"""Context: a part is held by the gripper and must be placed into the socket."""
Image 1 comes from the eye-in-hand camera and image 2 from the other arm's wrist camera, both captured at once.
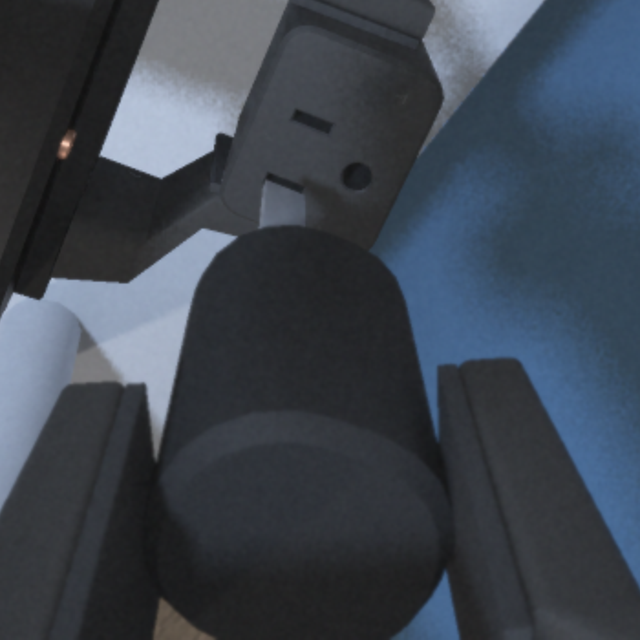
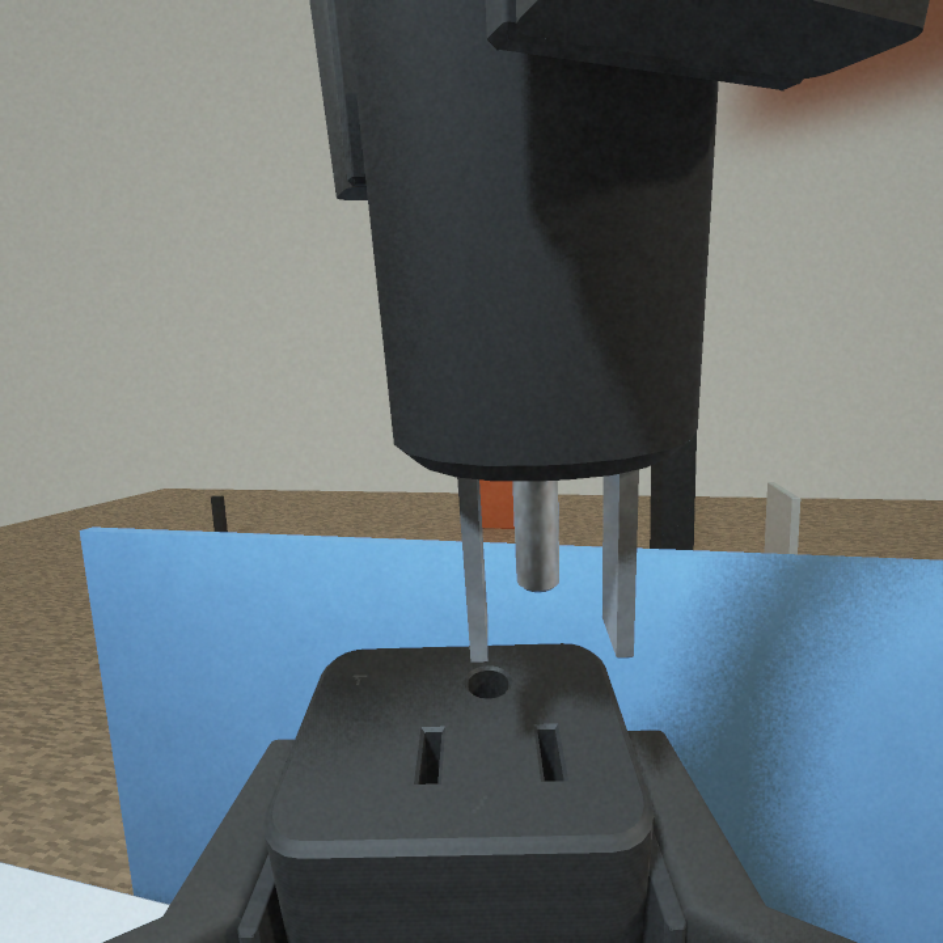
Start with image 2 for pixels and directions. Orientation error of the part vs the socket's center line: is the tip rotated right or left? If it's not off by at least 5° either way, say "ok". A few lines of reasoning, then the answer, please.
Tip at (543, 612)
30 mm back along its center line: (534, 306)
If it were straight, that would be at (543, 306)
The difference has a component of 8.3 px left
At about 11.78 px/mm, that's 8.3 / 11.78 = 0.7 mm
Its rear end leans asin(0.7 / 30) = 1° that way, so its tip points right
Answer: ok

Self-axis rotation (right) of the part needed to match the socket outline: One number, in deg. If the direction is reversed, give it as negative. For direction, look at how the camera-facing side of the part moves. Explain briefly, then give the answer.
Across its tip, its midline runs from (473, 614) to (613, 609)
Matched to the socket, that would run from (473, 615) to (612, 608)
So it's rolled about 1° left
Answer: 1

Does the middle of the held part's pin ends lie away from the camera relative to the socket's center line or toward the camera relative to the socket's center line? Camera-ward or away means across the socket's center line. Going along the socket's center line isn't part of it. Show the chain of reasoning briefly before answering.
Image 2: tip at (543, 612), socket at (489, 716)
Image 1: tip at (297, 237), socket at (325, 165)
Let g be the gap along the axis, d the offset away from image 2's camera, and s the offset to the right in image 2
s ≈ 6.0 mm
In image 2 it looks 9.6 mm out along the axis: 0.73 g + 0.68 d - 0.04 s = 9.6
In image 1 it looks -4.4 mm across the axis (right is positive): 0.9 d - 0.44 s = -4.4
Solving: g = 15.3 mm, d = -2.0 mm
Answer: toward

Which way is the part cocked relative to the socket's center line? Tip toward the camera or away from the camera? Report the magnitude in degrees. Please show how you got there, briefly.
If it were straight, the part would be seen about 57° from end-on
It's seen about 58° from end-on
Its rear end leans 58 - 57 = 1° away from the camera, so its tip points toward the camera
Answer: 1° toward

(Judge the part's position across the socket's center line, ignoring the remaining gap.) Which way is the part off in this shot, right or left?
It's off to the right.

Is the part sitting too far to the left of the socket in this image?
No
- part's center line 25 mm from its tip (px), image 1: (298, 348)
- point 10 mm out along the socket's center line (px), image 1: (326, 194)
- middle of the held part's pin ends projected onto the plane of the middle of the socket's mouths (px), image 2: (542, 730)
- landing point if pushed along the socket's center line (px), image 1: (300, 189)

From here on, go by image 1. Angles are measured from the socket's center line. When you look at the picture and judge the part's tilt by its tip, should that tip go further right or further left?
The tip should go further right.

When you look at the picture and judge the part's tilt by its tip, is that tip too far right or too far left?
The tip is too far left.
